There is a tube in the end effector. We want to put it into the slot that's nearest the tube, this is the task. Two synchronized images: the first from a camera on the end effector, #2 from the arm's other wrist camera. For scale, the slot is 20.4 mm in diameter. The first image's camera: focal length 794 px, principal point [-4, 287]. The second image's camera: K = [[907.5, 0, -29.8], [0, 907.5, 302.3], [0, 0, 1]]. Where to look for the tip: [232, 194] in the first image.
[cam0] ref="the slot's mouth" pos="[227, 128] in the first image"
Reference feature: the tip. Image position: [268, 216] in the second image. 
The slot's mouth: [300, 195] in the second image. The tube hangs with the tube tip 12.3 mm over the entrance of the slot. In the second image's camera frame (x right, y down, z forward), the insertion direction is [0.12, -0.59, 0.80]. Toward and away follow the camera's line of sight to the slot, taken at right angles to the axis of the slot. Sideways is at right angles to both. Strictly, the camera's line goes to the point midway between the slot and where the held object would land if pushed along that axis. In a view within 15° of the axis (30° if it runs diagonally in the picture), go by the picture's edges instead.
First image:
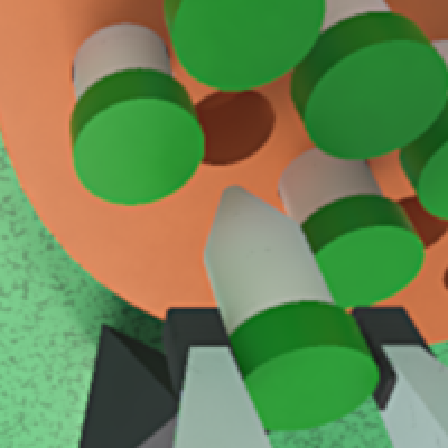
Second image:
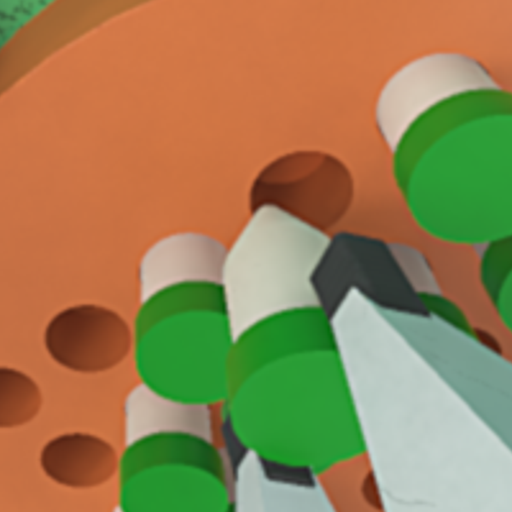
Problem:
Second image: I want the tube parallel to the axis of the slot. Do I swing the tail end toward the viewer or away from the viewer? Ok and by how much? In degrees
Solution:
1° toward
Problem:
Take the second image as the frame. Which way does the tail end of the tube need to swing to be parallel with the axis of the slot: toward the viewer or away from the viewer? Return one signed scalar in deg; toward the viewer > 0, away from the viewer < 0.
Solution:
+1
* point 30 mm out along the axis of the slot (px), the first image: [258, 216]
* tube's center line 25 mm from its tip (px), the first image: [262, 274]
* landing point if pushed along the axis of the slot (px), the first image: [221, 160]
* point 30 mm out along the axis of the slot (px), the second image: [328, 279]
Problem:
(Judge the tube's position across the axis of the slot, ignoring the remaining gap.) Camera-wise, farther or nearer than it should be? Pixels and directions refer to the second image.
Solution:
Nearer
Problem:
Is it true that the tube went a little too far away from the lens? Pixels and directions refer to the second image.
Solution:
No
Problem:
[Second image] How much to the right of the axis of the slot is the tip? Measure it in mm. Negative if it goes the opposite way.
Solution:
-7.0
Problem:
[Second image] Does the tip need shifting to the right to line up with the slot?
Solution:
yes
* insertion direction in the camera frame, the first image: [0.01, -0.71, 0.70]
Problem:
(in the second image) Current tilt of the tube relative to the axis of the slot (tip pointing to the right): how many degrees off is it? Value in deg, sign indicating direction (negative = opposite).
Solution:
+1
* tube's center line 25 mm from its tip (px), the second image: [286, 294]
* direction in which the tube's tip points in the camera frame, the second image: [0.13, -0.61, 0.78]
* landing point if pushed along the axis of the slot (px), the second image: [259, 185]
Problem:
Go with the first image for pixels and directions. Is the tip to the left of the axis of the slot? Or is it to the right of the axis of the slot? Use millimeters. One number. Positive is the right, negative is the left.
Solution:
-3.4
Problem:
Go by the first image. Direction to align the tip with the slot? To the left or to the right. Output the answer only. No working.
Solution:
right
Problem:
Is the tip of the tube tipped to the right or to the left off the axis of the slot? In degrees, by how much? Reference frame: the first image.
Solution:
1° left
